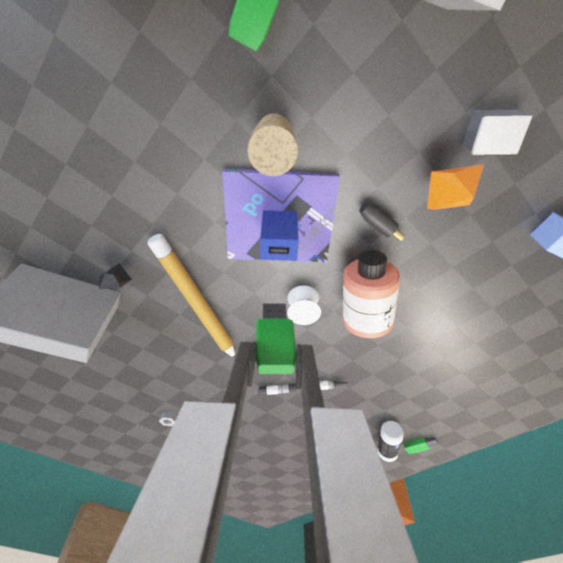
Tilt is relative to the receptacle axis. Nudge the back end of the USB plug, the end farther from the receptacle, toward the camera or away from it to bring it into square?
Toward the camera
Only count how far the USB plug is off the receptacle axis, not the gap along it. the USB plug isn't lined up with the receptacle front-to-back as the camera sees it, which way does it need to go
forward, toward the camera
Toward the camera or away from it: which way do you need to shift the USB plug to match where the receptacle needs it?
Toward
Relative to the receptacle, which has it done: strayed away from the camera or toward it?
away
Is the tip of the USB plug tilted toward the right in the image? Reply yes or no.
no
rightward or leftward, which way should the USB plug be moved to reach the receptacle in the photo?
rightward
